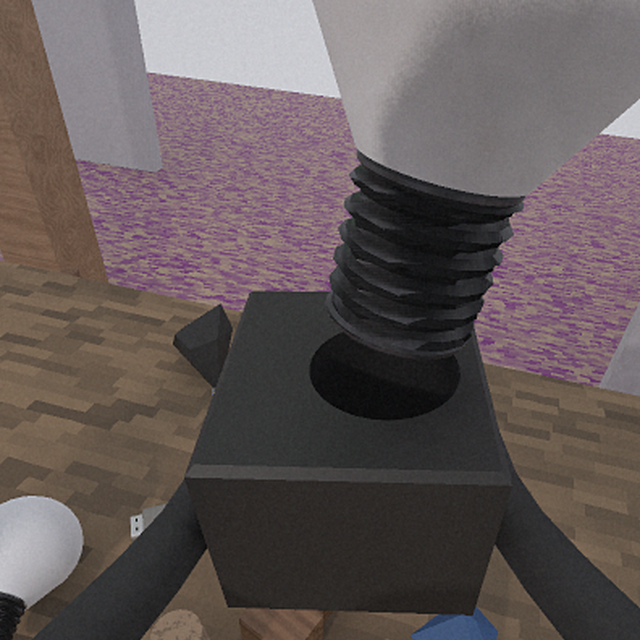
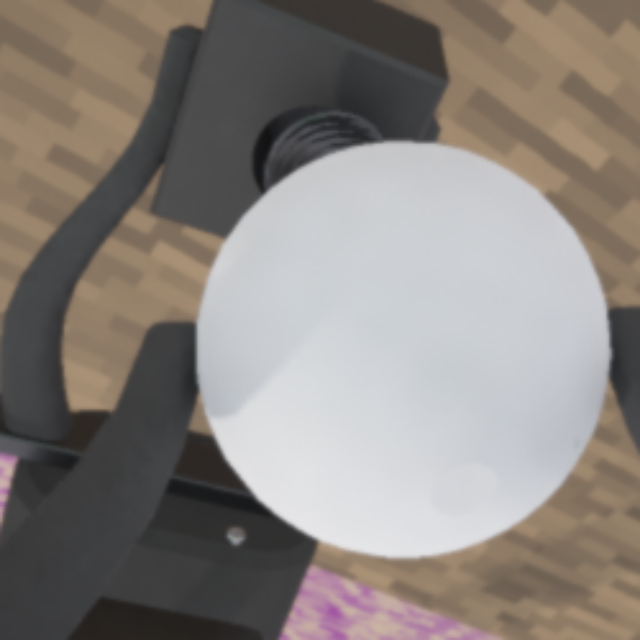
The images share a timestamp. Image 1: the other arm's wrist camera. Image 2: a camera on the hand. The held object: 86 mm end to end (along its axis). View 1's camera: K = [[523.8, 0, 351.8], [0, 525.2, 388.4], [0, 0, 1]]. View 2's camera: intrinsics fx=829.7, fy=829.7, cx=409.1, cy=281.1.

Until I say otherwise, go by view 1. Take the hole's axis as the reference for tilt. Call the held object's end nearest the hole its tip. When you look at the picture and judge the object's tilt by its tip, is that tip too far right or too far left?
The tip is too far left.

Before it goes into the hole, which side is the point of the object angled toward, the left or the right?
It's angled toward the left.

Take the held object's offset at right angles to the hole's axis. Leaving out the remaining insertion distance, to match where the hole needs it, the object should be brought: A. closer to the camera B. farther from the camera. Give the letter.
A

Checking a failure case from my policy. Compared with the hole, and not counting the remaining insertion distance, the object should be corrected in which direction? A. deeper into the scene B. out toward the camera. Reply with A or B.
B

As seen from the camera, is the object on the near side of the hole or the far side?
far

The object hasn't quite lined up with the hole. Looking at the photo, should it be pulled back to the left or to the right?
It should be pulled back to the left.

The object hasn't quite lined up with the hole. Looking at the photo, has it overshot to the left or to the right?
It has overshot to the right.

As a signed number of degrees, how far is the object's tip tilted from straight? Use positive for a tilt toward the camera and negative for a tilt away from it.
+6°

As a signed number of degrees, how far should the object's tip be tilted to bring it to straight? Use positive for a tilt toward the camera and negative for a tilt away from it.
-6°

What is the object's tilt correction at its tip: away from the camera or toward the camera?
The tip needs 6° away from the camera.
